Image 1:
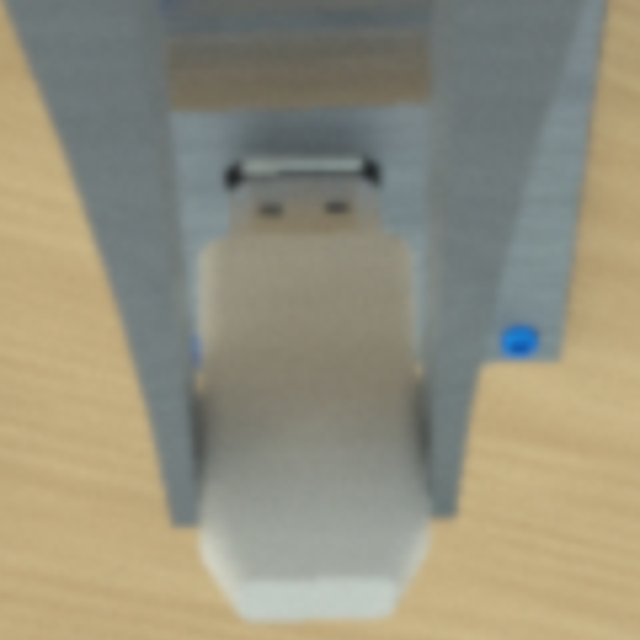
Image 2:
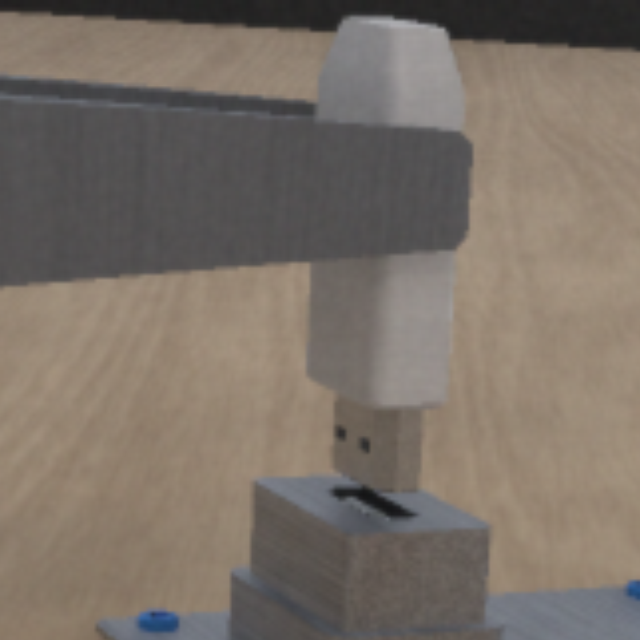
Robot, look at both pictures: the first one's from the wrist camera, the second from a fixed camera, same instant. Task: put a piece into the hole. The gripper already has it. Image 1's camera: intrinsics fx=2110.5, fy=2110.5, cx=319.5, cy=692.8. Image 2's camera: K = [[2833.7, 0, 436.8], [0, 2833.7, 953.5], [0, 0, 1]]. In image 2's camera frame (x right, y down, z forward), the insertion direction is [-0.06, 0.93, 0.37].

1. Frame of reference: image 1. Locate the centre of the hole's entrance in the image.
(302,172)
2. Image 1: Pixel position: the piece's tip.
(303,191)
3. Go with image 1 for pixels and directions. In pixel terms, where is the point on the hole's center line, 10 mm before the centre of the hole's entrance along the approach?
(305,254)
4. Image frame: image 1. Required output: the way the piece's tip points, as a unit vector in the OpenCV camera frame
[-0.03, -0.87, 0.50]
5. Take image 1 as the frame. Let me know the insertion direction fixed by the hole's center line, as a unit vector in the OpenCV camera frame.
[-0.03, -0.87, 0.50]
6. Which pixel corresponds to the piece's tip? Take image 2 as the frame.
(370,479)
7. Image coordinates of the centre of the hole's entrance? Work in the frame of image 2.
(369,502)
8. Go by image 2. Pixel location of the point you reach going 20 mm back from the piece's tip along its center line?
(380,282)
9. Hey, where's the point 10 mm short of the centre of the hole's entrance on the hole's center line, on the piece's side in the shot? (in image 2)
(374,405)
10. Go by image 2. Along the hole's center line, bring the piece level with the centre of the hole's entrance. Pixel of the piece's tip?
(369,502)
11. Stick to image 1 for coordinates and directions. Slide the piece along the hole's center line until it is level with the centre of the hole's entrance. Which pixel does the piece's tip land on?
(302,172)
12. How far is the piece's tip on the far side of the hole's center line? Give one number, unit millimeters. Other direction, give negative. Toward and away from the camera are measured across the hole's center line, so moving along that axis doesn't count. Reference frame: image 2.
0.0
